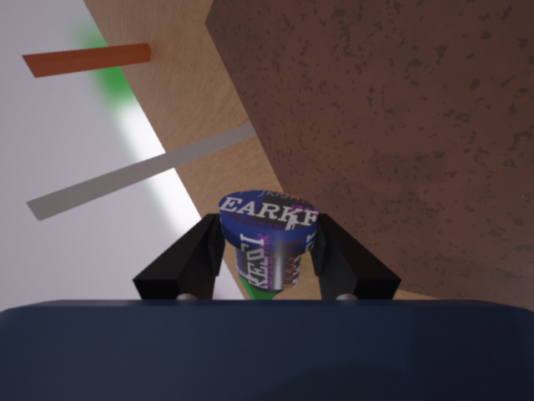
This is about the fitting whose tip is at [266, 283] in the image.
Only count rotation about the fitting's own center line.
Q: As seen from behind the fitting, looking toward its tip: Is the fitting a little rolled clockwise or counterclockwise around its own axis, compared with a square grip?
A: clockwise
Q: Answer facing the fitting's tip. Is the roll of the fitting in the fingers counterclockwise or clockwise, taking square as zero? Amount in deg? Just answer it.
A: 17.0° counterclockwise
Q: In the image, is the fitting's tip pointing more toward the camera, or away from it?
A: away
